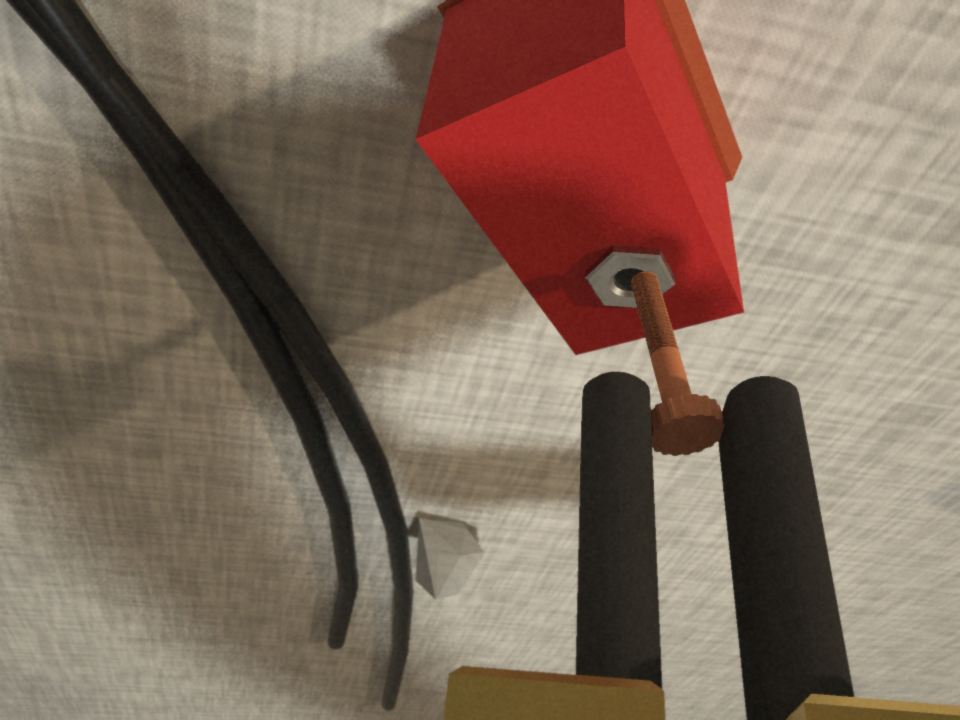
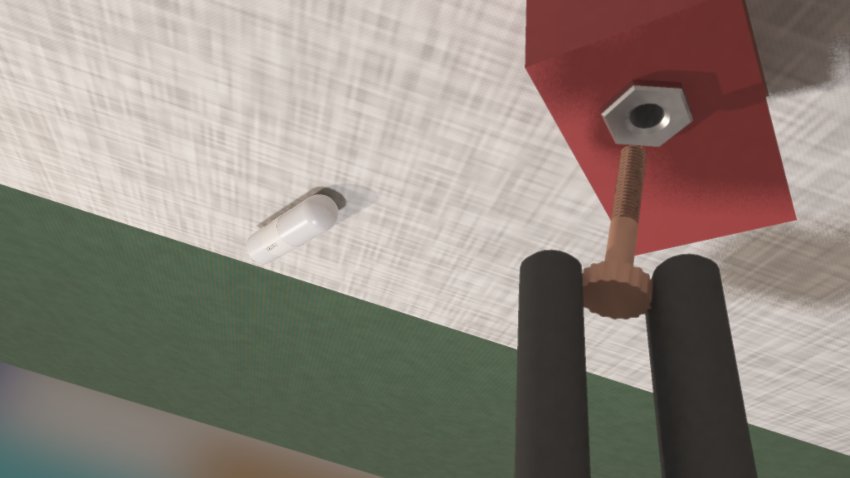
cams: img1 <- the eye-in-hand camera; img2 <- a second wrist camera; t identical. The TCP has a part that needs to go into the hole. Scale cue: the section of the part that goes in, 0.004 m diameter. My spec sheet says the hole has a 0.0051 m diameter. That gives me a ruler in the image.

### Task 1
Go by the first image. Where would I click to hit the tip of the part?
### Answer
(643, 280)

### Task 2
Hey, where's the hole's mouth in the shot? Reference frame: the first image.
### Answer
(630, 282)

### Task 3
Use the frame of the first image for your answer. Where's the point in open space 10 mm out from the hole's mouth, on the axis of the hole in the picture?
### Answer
(631, 333)

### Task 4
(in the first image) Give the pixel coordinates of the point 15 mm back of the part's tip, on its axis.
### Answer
(666, 360)

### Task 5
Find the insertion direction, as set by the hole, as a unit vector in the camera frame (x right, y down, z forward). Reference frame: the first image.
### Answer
[0.10, -0.80, 0.59]

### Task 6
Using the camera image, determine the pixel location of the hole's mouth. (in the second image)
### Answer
(647, 119)

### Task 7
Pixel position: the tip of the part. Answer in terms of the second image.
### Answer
(633, 153)

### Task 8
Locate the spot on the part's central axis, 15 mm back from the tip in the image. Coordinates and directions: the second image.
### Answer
(623, 229)

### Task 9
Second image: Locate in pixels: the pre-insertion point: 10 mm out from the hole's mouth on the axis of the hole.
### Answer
(653, 168)

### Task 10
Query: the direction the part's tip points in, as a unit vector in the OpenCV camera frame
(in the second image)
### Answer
[0.26, -0.79, 0.56]

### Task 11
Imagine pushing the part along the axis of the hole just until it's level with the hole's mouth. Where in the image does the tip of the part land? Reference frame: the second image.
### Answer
(632, 138)

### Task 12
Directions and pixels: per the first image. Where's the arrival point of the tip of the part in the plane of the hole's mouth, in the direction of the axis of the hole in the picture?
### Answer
(643, 264)

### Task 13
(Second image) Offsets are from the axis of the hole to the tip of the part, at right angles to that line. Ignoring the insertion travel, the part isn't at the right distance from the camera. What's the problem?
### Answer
It's too far from the camera.

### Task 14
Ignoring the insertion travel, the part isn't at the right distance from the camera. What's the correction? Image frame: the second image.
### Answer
Bring it closer to the camera.

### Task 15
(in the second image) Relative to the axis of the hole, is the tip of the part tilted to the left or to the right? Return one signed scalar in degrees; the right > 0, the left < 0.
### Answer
10

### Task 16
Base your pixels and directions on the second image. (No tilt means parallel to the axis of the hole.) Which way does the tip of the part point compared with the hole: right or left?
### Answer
Right

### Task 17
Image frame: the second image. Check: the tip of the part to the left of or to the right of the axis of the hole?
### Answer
left

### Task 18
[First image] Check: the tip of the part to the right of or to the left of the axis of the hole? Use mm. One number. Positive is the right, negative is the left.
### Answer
2

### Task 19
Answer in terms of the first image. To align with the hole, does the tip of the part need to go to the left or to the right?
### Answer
left
